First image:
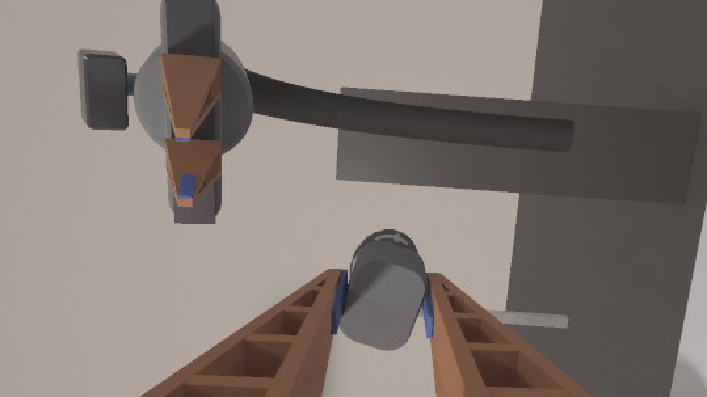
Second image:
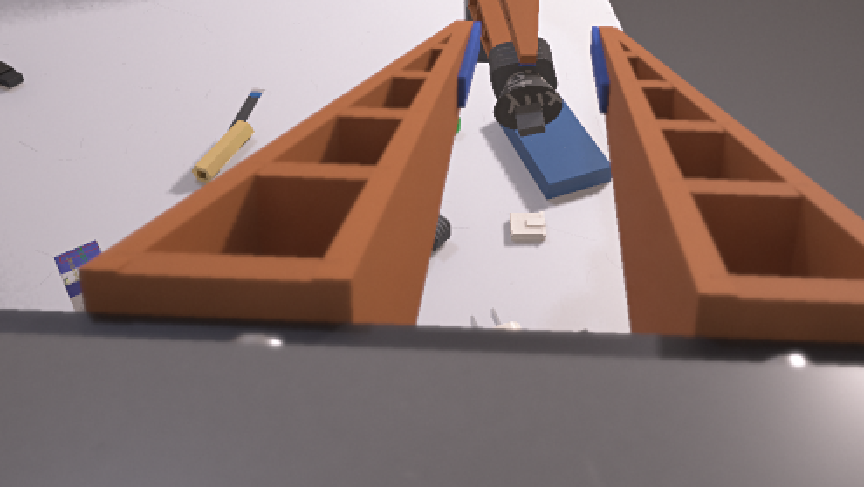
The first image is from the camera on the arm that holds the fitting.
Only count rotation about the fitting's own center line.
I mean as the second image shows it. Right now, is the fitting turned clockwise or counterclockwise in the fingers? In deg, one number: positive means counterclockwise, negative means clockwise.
17
